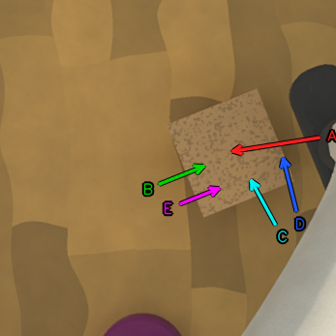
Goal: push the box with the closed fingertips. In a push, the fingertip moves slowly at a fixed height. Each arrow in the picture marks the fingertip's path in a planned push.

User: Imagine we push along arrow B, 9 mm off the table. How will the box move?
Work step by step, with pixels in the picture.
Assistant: The push goes from [159, 183] to [203, 166].
In the picture, it goes mostly right.
The center of mass is at [229, 154].
The push's line passes through the center of mass.
Pushing right, through the center of mass, slides it with almost no turn.
Answer: It slides along with almost no turn.
